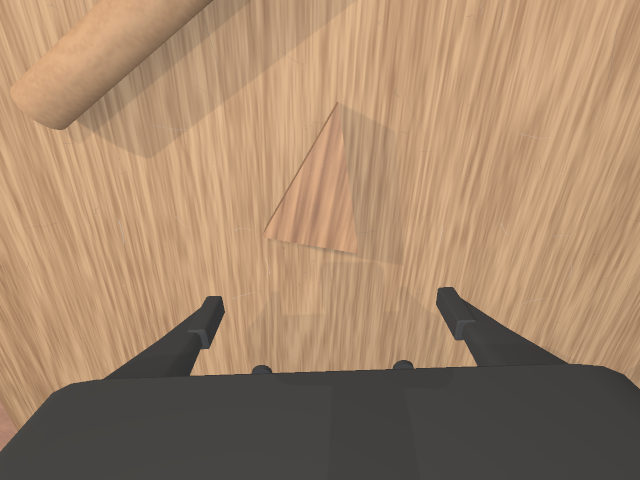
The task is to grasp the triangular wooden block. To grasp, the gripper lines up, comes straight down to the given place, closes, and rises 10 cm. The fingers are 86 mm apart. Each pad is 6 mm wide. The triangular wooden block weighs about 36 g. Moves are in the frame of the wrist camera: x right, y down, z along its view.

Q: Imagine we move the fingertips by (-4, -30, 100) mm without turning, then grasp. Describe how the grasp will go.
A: It's held firmly, and lifts cleanly.
